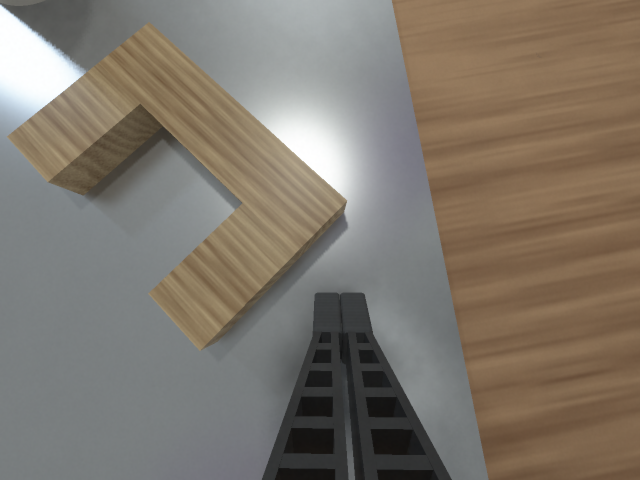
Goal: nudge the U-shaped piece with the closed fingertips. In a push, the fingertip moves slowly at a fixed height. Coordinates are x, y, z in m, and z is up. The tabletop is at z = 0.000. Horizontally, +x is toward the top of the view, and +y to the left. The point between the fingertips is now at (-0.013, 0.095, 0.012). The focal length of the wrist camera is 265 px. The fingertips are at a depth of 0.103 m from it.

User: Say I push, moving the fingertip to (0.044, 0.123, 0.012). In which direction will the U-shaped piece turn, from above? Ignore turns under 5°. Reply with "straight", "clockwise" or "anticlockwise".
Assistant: anticlockwise
